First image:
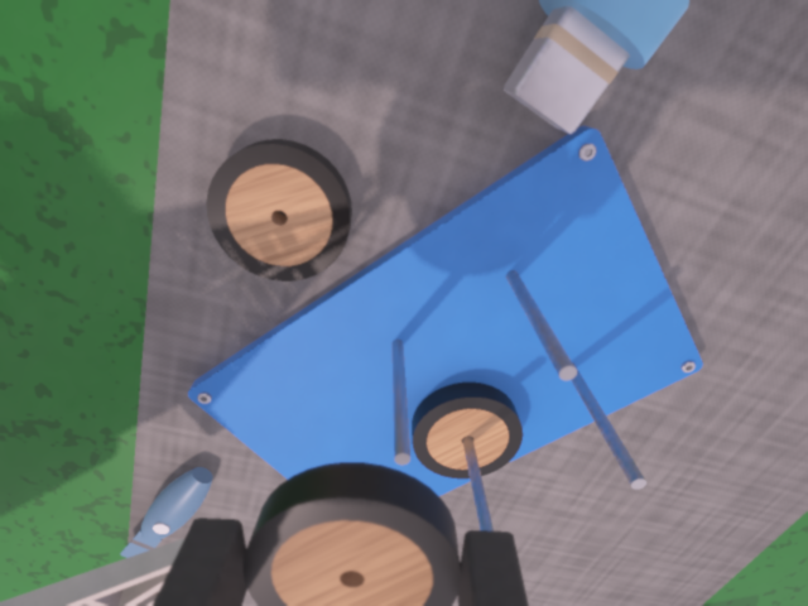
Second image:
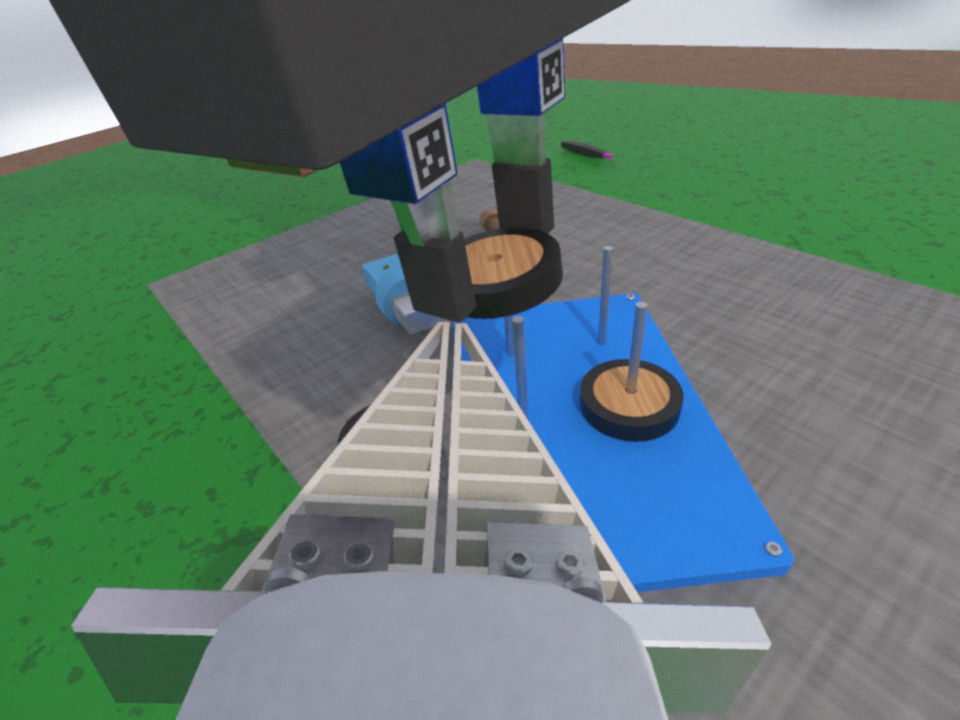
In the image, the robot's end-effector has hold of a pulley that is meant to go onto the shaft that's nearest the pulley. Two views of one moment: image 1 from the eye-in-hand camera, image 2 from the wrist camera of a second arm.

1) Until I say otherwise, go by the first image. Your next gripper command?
Swing the pulley's rear end 3 degrees right and 5 degrees away from the camera, pivoting on its leading end. Move the pulley 10.3 mm right. Then push it straight on.
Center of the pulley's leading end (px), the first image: (357, 535)
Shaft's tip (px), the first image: (402, 459)
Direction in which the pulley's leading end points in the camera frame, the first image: [0.01, -0.40, 0.92]
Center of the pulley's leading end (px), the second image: (499, 283)
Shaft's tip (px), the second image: (517, 319)
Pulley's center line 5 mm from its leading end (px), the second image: (497, 270)
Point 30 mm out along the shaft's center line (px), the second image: (513, 245)
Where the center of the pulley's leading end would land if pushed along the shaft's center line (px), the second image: (503, 334)
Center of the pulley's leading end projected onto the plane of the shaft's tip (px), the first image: (362, 459)
